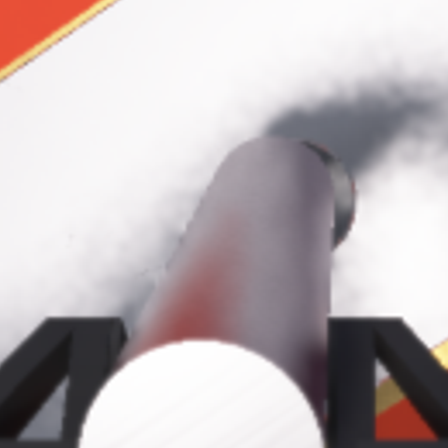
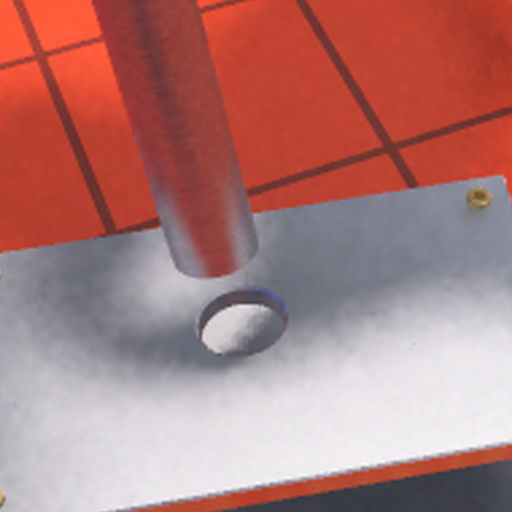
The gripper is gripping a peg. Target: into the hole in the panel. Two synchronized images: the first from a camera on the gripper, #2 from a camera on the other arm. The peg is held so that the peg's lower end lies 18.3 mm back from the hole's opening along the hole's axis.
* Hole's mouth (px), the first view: [294, 200]
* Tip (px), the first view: [272, 197]
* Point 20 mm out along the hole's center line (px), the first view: [260, 218]
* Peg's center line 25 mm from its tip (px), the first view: [259, 244]
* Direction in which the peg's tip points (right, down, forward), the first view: [0.00, -0.07, 1.00]
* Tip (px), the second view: [215, 249]
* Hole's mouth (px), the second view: [241, 320]
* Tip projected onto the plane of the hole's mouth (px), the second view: [230, 328]
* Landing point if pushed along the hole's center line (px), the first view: [302, 182]

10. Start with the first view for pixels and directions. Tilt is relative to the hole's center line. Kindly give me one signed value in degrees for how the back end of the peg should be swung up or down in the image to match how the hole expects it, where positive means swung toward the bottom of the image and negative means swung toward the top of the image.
-4°

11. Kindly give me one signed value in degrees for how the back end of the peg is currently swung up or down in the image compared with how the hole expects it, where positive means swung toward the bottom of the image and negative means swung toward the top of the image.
+4°

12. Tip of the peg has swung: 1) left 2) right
1

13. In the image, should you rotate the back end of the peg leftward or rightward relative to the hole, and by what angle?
Leftward, 8°

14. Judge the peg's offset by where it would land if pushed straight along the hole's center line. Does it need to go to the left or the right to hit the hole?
left

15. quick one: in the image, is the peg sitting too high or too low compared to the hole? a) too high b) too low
a

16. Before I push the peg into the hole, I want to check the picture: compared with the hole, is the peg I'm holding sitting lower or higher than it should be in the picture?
higher

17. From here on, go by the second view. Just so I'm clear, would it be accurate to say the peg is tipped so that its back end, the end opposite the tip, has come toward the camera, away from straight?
No
